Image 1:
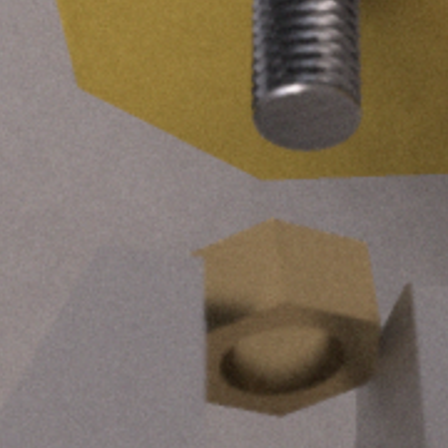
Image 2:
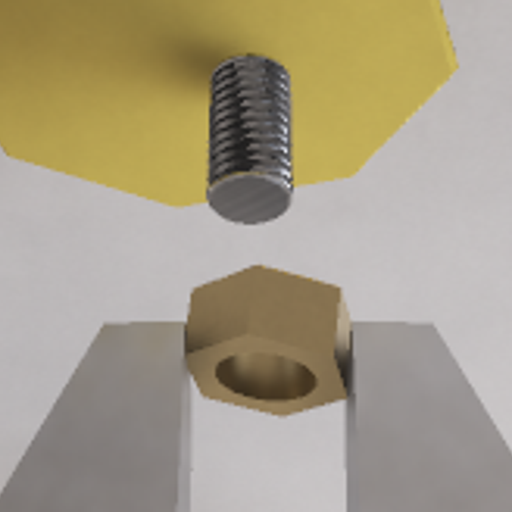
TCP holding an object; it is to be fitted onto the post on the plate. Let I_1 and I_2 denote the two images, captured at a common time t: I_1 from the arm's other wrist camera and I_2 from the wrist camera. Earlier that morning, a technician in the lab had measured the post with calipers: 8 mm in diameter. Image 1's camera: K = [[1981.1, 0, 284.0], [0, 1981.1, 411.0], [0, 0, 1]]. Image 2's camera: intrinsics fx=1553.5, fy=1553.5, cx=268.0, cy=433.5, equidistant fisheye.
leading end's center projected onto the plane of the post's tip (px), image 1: (271, 129)
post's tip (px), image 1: (306, 121)
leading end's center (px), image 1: (270, 278)
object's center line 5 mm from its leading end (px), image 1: (279, 339)
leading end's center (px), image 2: (274, 307)
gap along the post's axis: 13 mm
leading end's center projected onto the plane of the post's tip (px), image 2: (274, 190)
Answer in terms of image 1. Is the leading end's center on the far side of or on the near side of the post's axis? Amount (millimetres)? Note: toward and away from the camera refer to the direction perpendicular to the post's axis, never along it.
far side, 1 mm
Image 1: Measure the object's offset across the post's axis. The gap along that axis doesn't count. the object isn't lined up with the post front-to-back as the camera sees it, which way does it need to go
forward, toward the camera
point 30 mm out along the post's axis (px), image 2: (247, 499)
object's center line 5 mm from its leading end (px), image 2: (268, 358)
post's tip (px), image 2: (249, 201)
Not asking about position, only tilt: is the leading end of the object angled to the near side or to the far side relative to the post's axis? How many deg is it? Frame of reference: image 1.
far side, 1.4°
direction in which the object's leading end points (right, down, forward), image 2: [0.11, -0.90, 0.42]
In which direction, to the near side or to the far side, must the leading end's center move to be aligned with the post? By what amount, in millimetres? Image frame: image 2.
far side, 2 mm
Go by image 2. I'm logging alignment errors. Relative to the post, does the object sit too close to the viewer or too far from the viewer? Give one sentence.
It sits too close to the viewer.
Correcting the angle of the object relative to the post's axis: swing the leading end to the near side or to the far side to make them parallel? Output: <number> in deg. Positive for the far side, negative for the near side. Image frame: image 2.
3.0
